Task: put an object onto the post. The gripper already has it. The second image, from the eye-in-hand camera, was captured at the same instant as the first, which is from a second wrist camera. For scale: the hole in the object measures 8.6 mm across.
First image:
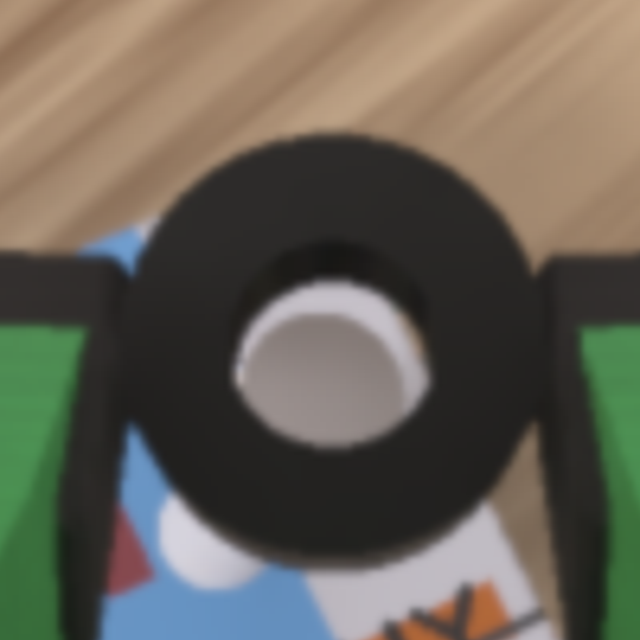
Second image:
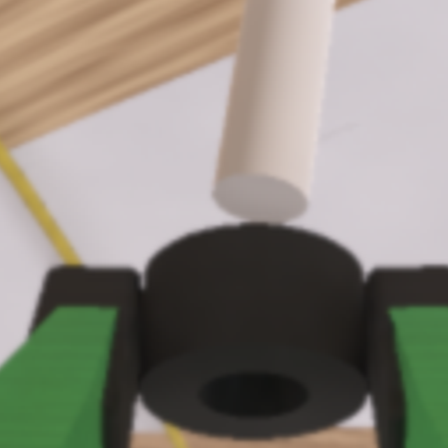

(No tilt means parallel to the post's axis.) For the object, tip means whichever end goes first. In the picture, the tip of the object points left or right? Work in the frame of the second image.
left

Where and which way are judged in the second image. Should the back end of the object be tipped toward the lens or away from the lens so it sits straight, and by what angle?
Away from the lens, 2°

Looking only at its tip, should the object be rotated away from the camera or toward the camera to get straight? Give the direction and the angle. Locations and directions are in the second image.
Toward the camera, 2°
